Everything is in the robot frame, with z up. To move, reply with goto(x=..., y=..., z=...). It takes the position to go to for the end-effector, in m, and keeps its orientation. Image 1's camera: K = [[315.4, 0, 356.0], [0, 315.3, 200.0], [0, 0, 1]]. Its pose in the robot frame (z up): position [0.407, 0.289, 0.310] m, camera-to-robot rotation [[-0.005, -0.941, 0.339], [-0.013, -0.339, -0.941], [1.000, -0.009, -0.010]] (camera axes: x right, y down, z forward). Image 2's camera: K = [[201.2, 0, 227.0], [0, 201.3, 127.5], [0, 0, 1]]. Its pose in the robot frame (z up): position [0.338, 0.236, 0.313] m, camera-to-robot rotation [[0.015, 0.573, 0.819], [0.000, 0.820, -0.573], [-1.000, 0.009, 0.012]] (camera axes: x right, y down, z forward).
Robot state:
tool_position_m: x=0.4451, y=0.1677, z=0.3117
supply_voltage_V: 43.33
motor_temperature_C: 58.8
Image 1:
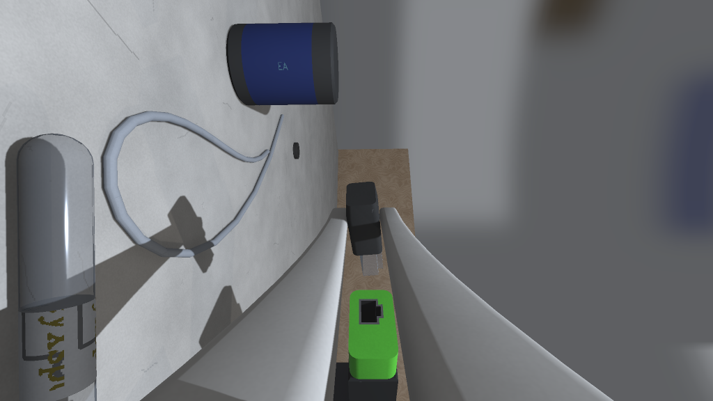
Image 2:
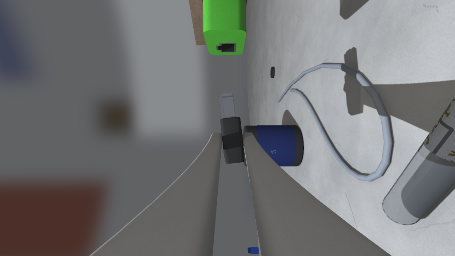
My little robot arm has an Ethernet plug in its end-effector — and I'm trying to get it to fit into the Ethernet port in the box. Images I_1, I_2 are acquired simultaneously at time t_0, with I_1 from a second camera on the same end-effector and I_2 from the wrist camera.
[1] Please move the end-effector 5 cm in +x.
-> goto(x=0.4951, y=0.1677, z=0.3117)
